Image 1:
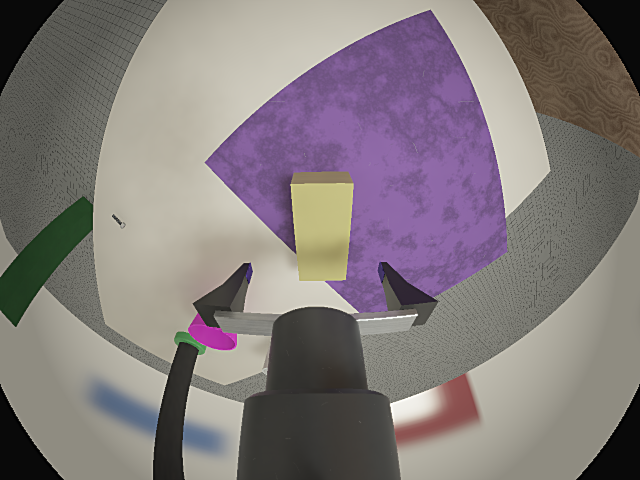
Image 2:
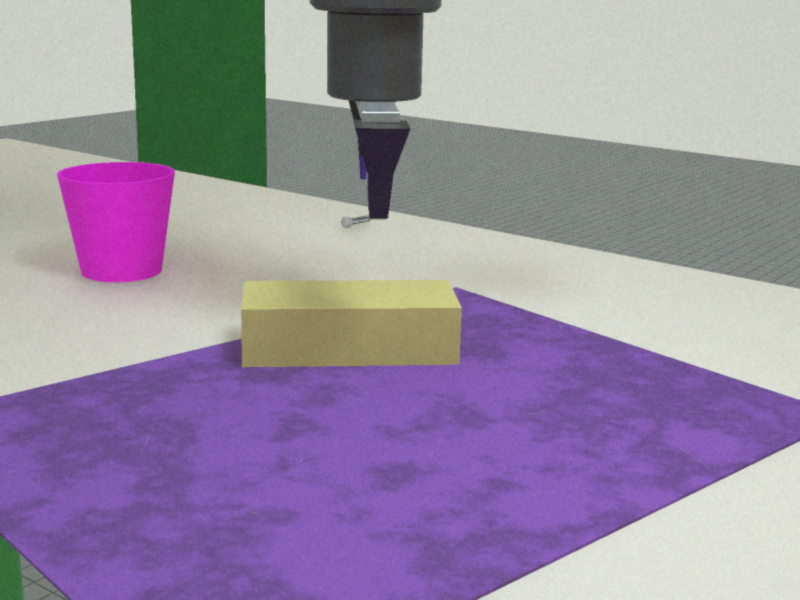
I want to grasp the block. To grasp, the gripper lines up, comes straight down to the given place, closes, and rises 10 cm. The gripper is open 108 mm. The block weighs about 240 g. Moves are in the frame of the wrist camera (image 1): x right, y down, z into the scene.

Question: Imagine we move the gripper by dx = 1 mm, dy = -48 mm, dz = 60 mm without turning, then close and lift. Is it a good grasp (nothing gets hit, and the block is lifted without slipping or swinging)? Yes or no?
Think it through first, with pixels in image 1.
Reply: Open fingertips: (269, 217) and (365, 217)
Their height above the table: 17 mm
Way in: clear.
The fingers overlap it by 18 mm from their tips.
Width at the pads: 58 mm
Once gripped, the pads press on it head-on.
Weight: about 240 g
Center of mass: (321, 230), 17 mm horizontally from the middle of where it's gripped
The pads can hold that.
Answer: Yes
